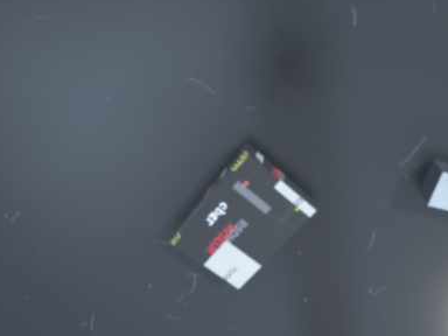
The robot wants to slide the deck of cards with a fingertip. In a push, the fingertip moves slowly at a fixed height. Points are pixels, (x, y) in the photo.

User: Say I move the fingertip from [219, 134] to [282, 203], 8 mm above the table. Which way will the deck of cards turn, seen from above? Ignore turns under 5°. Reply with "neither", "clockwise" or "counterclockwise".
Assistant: clockwise
